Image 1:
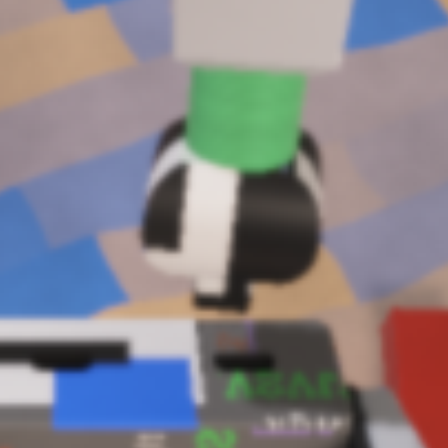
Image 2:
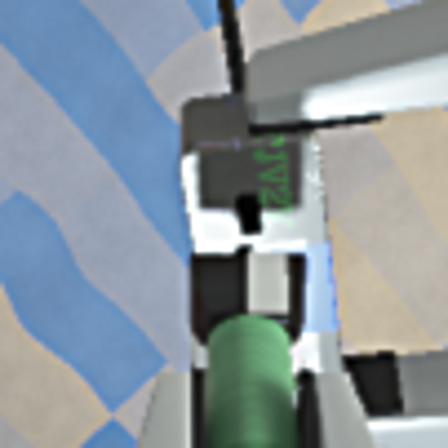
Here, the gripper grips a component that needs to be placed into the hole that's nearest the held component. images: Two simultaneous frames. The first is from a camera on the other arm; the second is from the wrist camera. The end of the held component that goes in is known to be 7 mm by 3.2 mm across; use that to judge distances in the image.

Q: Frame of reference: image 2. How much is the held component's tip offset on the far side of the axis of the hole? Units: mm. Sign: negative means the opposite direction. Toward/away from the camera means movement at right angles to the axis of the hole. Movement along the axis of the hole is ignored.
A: 3
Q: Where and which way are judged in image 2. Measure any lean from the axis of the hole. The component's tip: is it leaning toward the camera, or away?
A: away
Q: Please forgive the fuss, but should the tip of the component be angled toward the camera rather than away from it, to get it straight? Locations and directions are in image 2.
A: Yes
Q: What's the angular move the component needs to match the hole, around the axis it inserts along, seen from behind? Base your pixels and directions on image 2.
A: 8.1 degrees counterclockwise
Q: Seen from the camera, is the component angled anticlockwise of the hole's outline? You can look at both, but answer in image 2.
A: No
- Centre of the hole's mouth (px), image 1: [244, 362]
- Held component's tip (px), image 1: [221, 304]
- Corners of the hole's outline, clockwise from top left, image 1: [211, 352], [273, 352], [277, 371], [214, 371]
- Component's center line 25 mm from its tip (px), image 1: [243, 115]
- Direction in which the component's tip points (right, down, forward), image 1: [-0.03, 0.76, 0.65]
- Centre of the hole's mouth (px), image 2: [249, 215]
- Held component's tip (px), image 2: [244, 263]
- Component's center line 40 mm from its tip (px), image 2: [252, 441]
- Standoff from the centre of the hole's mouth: 8 mm
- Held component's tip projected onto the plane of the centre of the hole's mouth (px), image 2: [243, 234]
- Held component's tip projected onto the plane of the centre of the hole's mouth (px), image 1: [216, 355]
